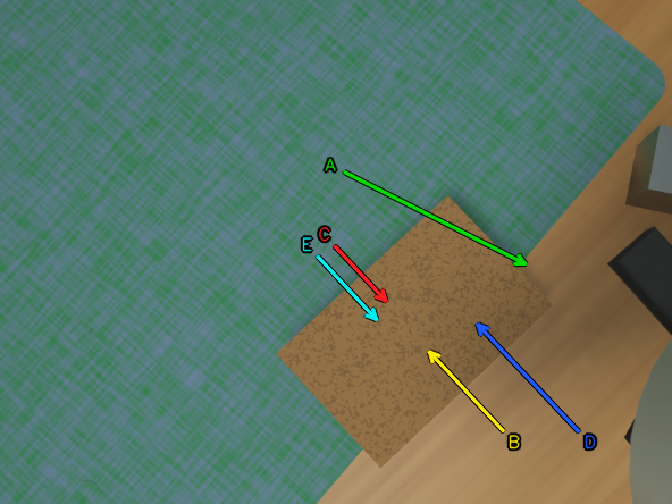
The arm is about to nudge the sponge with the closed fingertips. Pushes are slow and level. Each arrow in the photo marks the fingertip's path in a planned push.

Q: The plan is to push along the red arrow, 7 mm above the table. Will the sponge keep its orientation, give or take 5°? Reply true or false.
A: true
